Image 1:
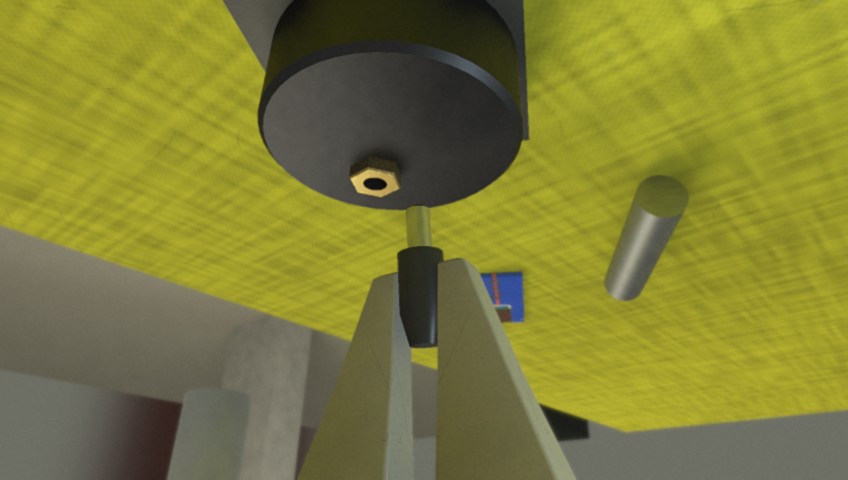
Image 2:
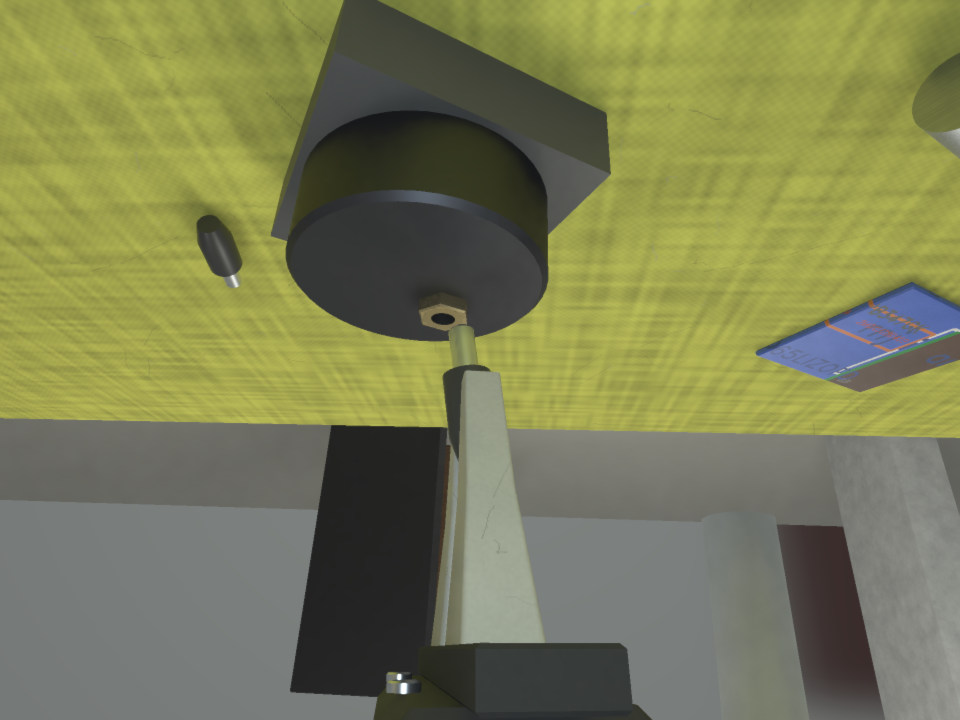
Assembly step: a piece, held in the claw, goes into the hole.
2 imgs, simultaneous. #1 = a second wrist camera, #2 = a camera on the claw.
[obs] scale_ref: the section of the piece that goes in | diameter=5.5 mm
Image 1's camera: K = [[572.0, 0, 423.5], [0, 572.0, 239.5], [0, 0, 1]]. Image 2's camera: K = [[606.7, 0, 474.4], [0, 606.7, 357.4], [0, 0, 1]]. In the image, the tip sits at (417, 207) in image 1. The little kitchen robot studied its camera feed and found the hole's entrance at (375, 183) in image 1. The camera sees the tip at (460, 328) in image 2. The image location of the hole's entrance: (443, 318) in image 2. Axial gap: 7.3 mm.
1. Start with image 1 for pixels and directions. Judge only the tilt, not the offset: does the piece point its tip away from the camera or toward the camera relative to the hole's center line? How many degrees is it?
toward, 8.3°
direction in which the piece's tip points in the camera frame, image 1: [-0.06, -0.94, 0.33]
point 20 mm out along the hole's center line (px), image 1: (369, 260)
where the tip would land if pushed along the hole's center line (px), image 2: (462, 299)
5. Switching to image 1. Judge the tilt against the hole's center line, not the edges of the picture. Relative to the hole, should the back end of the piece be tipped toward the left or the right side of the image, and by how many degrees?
Toward the left side, 5.1 degrees
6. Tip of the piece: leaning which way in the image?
Left
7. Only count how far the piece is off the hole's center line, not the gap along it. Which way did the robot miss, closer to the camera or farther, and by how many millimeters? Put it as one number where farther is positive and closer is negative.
-3 mm
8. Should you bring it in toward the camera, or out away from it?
Out away from it
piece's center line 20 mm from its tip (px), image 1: (422, 293)
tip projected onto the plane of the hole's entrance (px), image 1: (418, 180)
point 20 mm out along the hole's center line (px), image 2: (437, 397)
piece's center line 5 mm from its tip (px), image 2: (463, 348)
